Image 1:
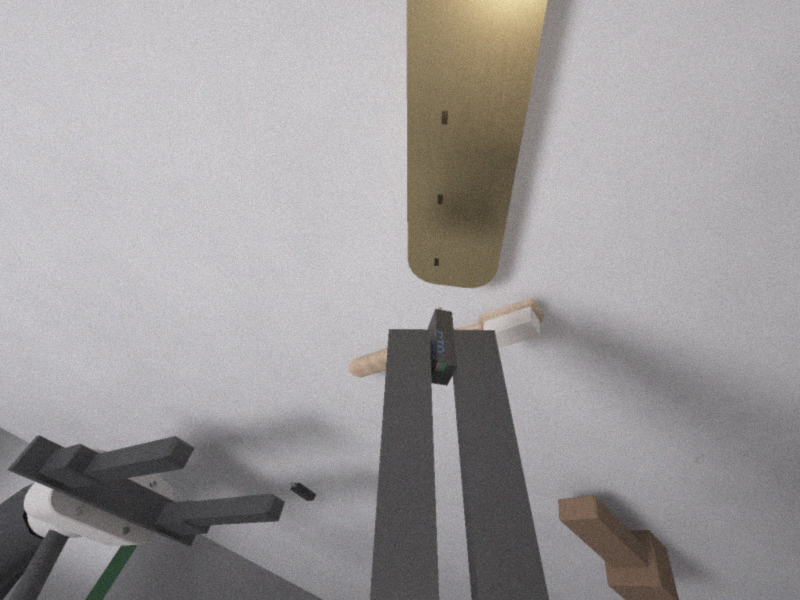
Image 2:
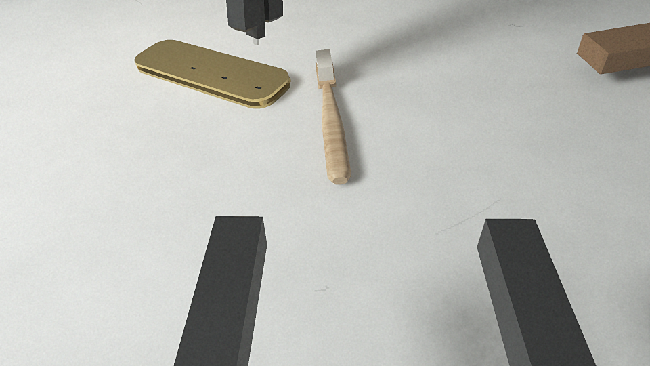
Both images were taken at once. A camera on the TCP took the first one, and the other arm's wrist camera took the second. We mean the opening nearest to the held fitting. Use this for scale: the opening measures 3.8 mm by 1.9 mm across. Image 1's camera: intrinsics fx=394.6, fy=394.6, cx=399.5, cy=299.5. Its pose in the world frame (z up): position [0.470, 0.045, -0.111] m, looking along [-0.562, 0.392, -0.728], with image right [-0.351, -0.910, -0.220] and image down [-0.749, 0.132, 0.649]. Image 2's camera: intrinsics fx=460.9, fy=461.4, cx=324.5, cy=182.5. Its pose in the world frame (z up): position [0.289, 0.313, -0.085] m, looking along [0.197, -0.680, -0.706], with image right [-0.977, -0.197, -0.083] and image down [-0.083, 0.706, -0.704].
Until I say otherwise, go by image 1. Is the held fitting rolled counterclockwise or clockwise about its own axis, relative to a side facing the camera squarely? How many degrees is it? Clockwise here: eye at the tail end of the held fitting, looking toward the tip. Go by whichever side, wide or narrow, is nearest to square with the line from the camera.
Can't tell exactly from this view: somewhere between 40° clockwise and 7° clockwise. A closer look or another angle would help.
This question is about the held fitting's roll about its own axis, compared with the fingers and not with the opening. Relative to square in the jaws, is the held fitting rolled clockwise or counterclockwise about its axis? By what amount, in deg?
Hard to tell from this view: probably between 19° clockwise and 14° counterclockwise. I'd look again from closer, or from another side.
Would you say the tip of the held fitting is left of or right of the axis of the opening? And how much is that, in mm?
right, 5 mm
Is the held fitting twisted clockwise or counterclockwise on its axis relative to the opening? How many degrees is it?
Can't tell exactly from this view: somewhere between 23° clockwise and 10° counterclockwise. A closer look or another angle would help.
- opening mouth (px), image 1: (436, 262)
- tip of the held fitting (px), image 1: (438, 309)
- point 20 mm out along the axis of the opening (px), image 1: (428, 294)
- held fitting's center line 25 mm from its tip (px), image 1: (442, 367)
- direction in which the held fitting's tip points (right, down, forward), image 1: [0.03, -0.67, 0.74]
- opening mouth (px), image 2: (258, 87)
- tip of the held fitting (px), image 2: (256, 44)
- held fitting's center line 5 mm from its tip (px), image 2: (255, 35)
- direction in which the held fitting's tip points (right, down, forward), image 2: [-0.03, 0.81, 0.59]
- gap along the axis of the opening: 26 mm
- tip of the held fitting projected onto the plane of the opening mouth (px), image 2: (264, 84)
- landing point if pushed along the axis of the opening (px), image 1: (448, 265)
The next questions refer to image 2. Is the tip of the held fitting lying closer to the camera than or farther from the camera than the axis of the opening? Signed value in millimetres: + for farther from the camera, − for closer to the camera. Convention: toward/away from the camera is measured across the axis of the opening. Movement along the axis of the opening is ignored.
3
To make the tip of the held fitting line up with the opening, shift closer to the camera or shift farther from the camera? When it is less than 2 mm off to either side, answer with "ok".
closer
